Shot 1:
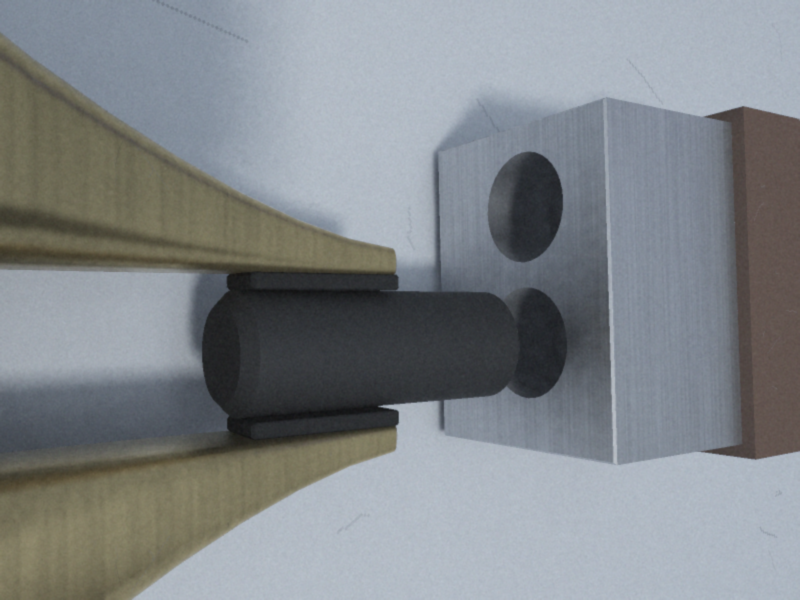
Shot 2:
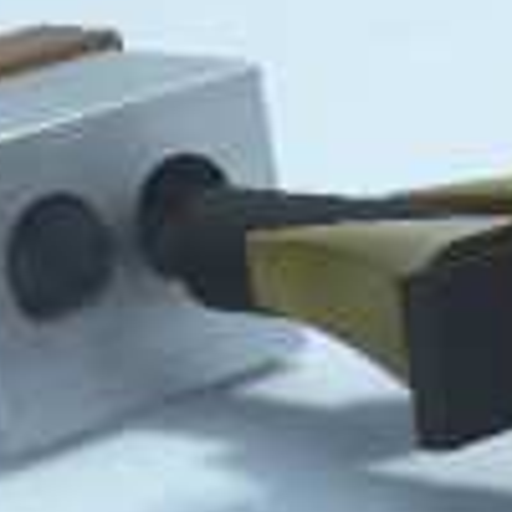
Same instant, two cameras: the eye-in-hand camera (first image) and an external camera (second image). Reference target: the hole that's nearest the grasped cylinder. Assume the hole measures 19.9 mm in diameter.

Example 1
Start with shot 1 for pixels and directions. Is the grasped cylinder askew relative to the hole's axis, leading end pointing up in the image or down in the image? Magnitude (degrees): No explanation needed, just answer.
0°
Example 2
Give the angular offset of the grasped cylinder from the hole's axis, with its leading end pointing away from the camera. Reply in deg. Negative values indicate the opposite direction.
1
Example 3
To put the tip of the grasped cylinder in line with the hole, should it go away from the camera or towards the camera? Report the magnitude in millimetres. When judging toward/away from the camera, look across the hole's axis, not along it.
Towards, 4 mm
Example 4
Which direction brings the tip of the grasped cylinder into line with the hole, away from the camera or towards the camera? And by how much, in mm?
Towards, 4 mm
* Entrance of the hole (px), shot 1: (526, 342)
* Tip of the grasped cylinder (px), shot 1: (491, 343)
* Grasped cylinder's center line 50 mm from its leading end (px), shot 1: (229, 353)
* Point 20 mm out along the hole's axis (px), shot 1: (436, 346)
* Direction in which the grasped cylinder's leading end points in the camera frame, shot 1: [0.82, 0.00, 0.57]
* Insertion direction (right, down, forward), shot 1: [0.83, 0.00, 0.55]
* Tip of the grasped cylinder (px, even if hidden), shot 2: (214, 247)
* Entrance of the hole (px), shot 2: (186, 219)
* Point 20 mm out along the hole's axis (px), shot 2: (279, 229)
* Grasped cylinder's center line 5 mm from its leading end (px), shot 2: (237, 250)
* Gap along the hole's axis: 5 mm
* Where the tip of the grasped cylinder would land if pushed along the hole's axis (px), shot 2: (192, 245)
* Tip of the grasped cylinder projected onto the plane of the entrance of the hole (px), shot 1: (511, 342)
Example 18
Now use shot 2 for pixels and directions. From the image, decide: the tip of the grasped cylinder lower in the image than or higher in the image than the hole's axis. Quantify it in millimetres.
Lower, 4 mm
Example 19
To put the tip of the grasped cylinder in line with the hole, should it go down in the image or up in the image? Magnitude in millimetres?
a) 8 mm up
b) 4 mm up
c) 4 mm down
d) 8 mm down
b
